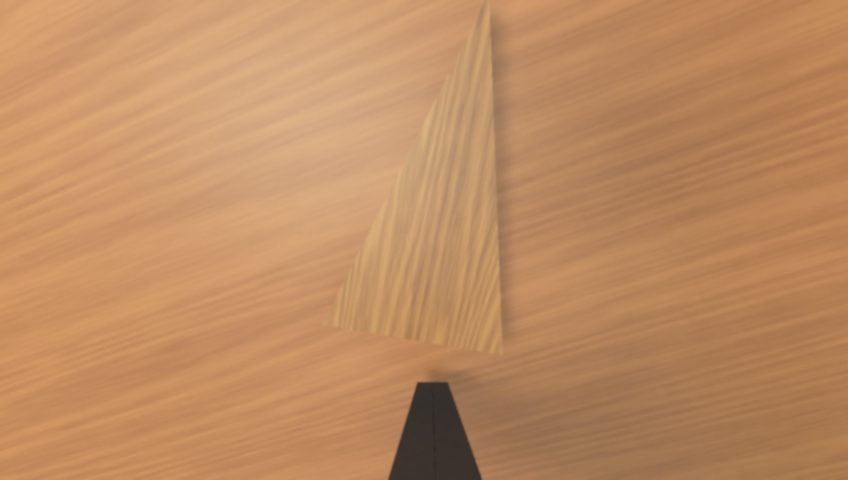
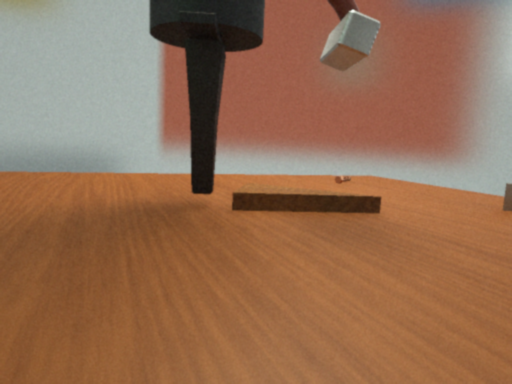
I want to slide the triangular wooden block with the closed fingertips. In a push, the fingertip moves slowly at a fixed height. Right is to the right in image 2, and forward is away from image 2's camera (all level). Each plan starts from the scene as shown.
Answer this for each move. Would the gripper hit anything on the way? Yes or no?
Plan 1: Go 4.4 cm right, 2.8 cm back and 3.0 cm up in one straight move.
No
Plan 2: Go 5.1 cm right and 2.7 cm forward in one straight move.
Yes
